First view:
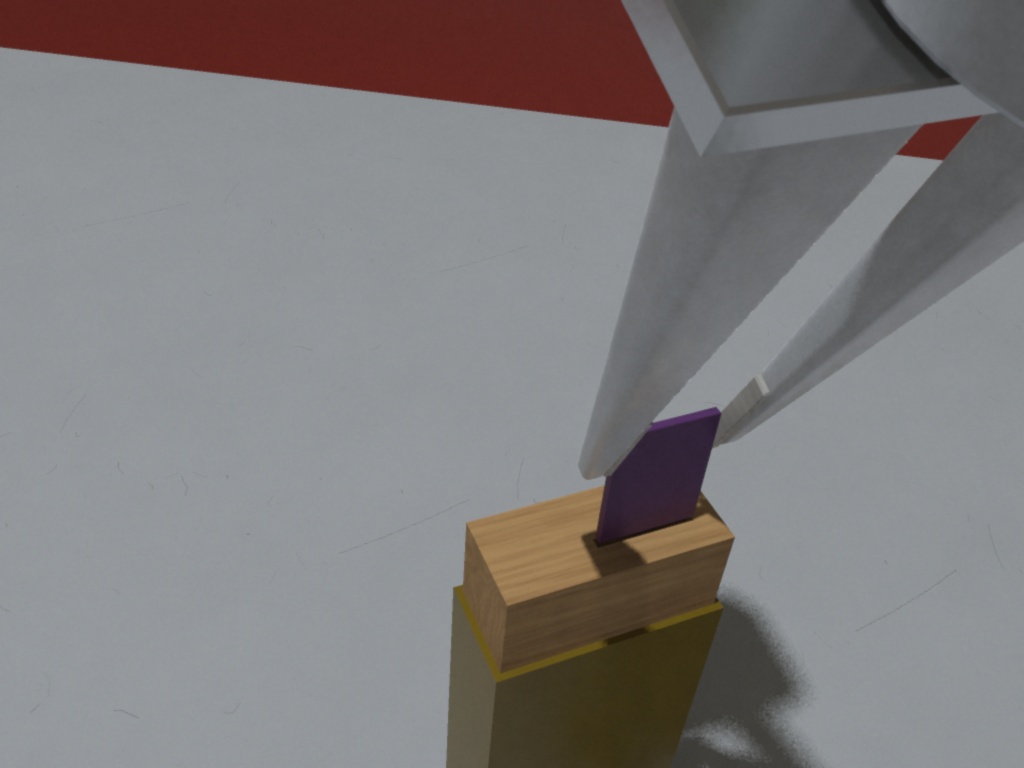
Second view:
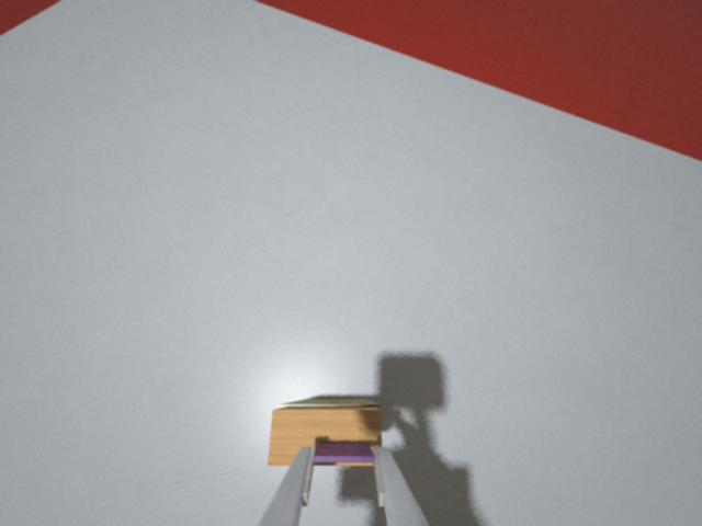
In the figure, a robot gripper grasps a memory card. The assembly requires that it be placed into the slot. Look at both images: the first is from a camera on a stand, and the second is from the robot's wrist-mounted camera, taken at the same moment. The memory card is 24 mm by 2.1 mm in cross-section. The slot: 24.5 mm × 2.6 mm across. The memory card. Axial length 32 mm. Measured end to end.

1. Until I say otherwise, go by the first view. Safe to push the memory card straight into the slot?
Yes. It's lined up and straight, so guide it straight in.
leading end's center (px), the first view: [645, 526]
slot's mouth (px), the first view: [643, 529]
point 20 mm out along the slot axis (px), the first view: [658, 467]
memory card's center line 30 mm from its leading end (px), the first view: [667, 429]
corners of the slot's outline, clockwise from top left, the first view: [592, 539], [687, 512], [693, 520], [597, 548]
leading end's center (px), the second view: [344, 445]
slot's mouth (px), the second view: [344, 444]
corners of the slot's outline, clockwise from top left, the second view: [319, 441], [369, 441], [369, 447], [319, 447]
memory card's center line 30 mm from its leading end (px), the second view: [343, 458]
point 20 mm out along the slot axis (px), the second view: [344, 452]
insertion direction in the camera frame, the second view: [0.00, 0.40, 0.92]
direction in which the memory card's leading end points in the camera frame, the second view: [0.00, 0.40, 0.92]
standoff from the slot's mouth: 1.3 mm
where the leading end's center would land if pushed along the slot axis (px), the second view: [344, 445]
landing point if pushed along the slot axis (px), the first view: [644, 530]
